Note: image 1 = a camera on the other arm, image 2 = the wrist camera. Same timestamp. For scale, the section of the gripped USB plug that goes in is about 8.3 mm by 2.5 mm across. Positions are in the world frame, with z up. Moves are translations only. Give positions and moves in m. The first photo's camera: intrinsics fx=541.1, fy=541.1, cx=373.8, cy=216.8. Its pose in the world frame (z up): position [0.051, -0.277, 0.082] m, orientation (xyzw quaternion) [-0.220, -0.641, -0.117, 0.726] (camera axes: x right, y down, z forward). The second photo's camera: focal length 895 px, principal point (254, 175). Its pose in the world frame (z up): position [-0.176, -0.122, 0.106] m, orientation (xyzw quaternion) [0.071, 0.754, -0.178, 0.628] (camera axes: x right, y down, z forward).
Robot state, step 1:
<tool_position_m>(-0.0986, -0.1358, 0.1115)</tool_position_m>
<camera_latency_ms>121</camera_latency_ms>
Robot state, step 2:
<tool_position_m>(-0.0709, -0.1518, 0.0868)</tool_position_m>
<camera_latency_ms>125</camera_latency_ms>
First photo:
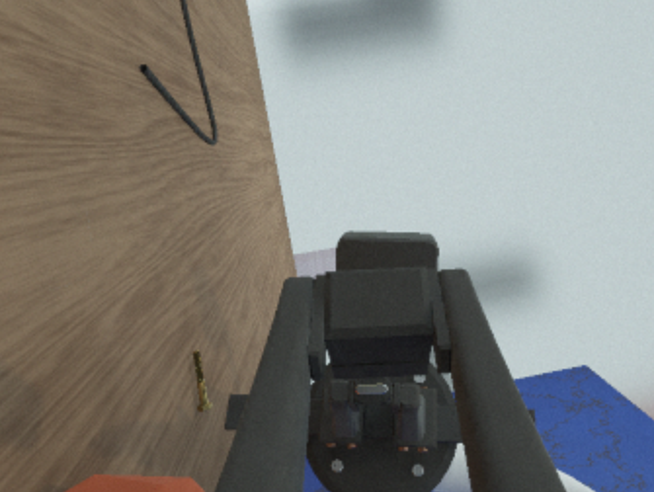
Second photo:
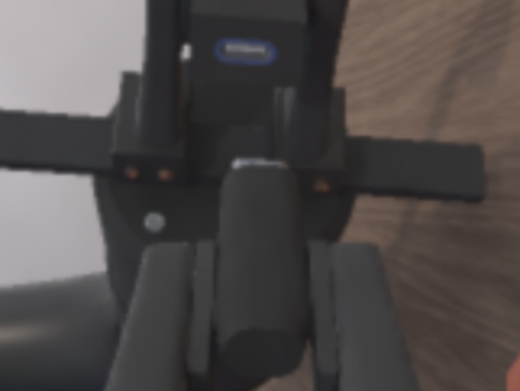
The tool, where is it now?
(-0.0709, -0.1518, 0.0868)
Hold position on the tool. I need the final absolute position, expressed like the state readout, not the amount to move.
(-0.0709, -0.1518, 0.0868)
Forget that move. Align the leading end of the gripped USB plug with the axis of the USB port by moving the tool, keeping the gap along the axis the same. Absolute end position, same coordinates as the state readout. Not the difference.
(-0.0709, -0.1518, 0.0895)
